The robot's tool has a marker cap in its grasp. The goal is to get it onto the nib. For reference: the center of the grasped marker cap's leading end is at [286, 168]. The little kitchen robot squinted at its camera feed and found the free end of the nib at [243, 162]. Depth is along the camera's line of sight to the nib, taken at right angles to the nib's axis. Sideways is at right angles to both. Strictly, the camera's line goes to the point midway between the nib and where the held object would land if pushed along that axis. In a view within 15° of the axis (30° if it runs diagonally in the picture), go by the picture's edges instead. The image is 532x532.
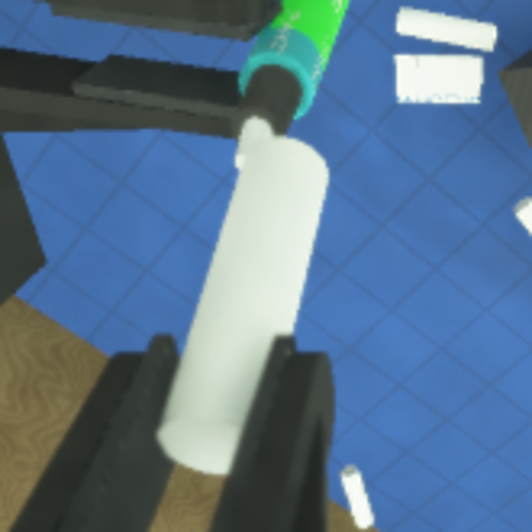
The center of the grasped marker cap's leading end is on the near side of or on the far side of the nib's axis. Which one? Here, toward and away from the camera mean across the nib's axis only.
Near side
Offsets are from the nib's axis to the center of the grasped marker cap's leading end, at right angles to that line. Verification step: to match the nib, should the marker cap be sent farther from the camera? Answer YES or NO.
YES
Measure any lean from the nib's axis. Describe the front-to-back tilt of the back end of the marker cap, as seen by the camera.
Leaning away from the camera
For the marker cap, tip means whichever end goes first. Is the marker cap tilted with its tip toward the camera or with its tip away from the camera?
It's tilted 11° with its tip toward the camera.
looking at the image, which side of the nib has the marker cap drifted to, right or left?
right
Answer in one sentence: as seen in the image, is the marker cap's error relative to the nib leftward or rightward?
Its error is rightward.
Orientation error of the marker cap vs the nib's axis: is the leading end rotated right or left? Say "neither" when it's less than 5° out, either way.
neither
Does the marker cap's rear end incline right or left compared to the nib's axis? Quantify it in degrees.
Right, 4°
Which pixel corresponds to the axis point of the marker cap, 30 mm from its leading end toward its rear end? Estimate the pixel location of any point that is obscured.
[231, 370]
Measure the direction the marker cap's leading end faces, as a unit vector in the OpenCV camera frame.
[0.07, -0.81, 0.59]
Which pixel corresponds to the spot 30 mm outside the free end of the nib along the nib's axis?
[176, 318]
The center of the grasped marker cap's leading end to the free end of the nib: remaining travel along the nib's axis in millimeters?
1.3 mm
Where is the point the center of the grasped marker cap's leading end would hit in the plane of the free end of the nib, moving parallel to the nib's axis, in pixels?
[288, 162]
